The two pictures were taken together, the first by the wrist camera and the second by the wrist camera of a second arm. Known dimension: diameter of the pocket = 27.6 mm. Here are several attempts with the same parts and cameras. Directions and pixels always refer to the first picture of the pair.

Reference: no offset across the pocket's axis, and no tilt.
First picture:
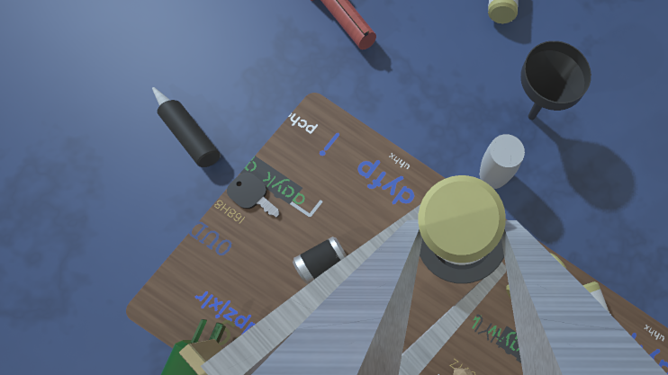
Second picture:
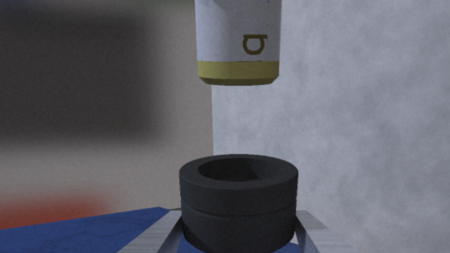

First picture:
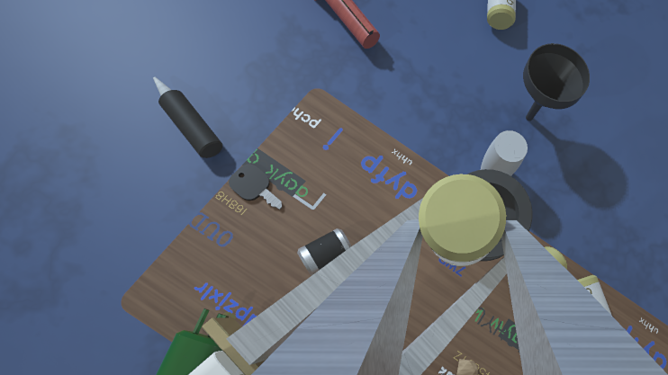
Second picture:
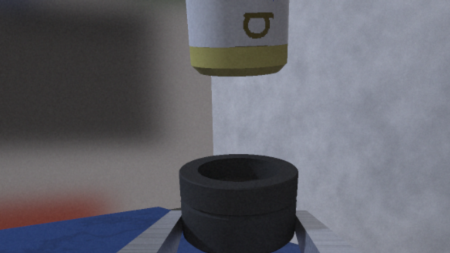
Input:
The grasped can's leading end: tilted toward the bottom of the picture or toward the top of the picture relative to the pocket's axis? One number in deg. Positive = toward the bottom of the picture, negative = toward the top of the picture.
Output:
-1

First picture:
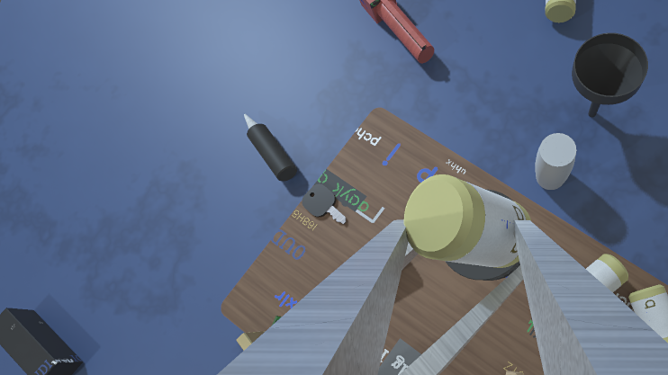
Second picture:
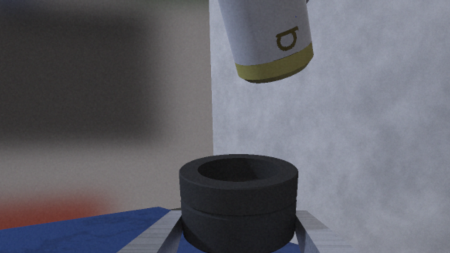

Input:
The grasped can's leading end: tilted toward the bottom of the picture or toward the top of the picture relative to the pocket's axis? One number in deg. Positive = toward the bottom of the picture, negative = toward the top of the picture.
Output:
2
